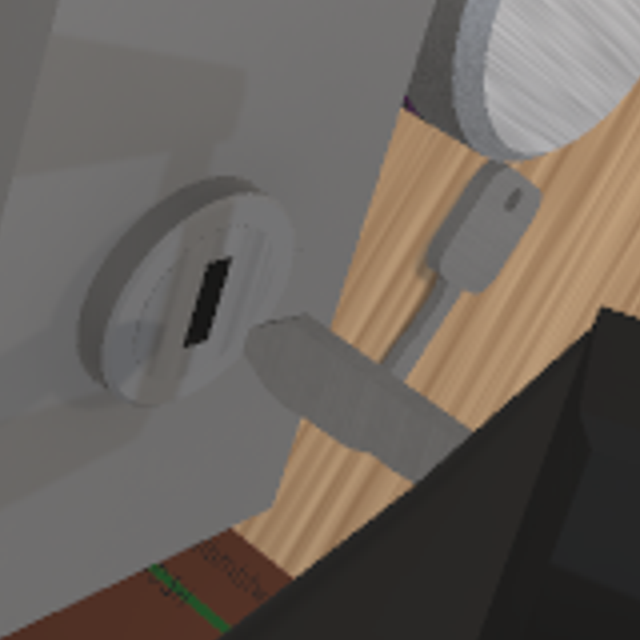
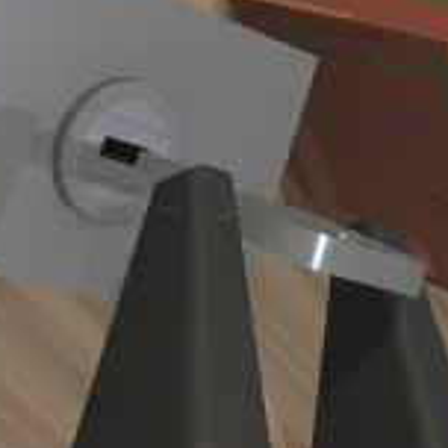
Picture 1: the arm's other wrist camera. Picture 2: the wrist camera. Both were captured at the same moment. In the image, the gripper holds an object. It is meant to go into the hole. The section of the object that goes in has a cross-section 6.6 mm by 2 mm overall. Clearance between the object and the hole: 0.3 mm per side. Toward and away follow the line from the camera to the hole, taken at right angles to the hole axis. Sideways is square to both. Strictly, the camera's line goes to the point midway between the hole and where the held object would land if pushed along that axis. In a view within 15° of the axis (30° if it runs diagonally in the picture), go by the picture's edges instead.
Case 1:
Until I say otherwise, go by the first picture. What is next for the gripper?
It's lined up and straight, so push it straight in.
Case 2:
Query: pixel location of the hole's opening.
(207, 302)
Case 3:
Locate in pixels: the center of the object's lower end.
(256, 336)
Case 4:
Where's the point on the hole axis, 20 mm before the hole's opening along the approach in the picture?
(407, 448)
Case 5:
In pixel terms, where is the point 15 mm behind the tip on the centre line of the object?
(408, 448)
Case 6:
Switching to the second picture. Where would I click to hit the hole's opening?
(125, 152)
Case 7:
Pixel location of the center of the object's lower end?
(146, 160)
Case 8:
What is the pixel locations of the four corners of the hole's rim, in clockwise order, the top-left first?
(106, 135), (151, 149), (144, 169), (98, 155)
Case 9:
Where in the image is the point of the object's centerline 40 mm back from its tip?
(364, 263)
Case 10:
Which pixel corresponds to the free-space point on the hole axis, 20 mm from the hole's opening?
(214, 195)
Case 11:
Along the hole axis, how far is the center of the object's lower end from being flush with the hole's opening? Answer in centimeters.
0.50 cm
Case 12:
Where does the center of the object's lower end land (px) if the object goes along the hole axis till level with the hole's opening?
(126, 151)
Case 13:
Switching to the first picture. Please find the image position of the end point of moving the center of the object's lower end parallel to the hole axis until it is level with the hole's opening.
(209, 302)
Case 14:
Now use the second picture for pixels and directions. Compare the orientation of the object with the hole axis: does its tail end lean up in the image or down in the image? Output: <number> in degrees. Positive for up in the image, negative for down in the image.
0
